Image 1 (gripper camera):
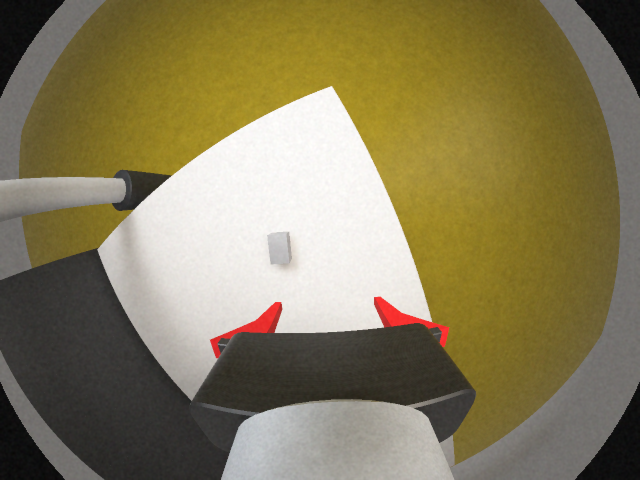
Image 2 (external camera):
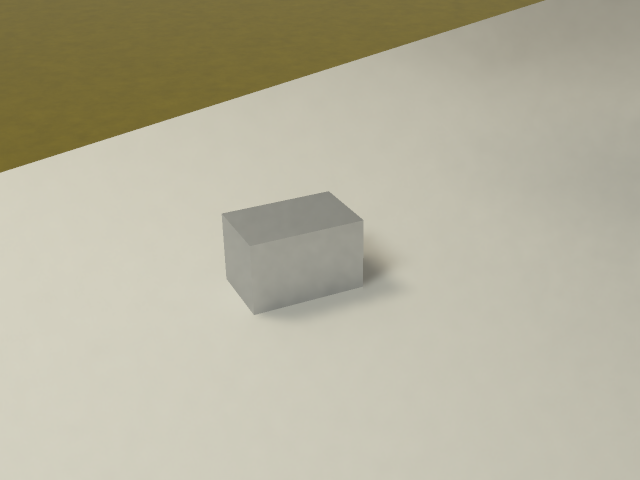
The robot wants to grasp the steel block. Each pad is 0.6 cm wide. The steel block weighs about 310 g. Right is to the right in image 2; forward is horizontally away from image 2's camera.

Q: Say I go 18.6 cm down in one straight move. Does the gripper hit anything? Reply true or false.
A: false
